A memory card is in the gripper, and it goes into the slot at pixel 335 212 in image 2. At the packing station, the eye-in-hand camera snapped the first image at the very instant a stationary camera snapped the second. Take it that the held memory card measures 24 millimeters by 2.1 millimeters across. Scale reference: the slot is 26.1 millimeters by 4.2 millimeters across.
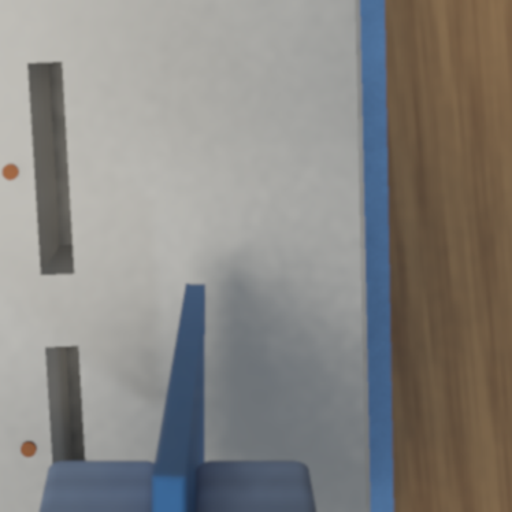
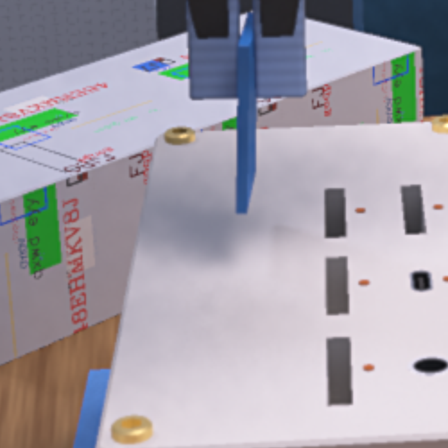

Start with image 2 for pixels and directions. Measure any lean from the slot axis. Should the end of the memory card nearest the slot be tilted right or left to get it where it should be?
right
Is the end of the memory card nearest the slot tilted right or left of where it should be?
left
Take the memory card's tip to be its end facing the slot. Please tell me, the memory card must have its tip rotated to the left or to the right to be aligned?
To the right.
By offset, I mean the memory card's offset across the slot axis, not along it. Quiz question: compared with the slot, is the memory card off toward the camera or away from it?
Toward it
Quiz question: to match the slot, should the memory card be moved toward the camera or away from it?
Away from it
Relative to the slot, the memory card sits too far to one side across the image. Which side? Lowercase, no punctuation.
left
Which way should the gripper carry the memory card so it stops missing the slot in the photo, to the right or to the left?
It should carry it to the right.
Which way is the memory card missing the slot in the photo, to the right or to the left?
It's missing it to the left.
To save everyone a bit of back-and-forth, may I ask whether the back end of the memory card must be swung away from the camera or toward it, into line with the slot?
Toward
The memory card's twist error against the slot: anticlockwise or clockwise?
The twist error is clockwise.
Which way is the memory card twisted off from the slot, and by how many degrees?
Clockwise, 2°
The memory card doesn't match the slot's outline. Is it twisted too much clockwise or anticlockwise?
clockwise
